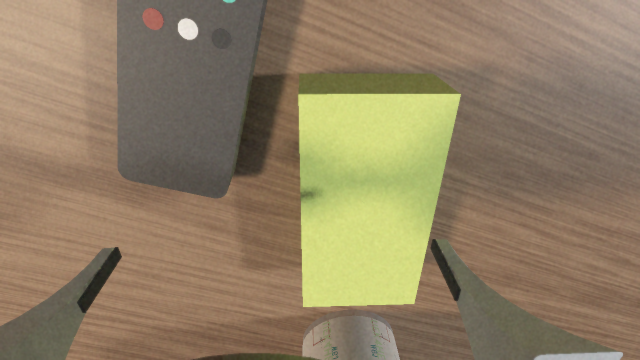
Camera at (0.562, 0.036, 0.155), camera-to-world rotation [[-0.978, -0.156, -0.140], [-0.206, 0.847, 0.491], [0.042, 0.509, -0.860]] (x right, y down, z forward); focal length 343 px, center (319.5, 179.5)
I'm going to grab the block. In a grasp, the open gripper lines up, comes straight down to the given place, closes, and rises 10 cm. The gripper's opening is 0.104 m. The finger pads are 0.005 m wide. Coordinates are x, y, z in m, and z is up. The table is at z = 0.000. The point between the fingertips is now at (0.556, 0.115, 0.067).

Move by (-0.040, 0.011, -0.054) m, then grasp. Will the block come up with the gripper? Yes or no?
Yes
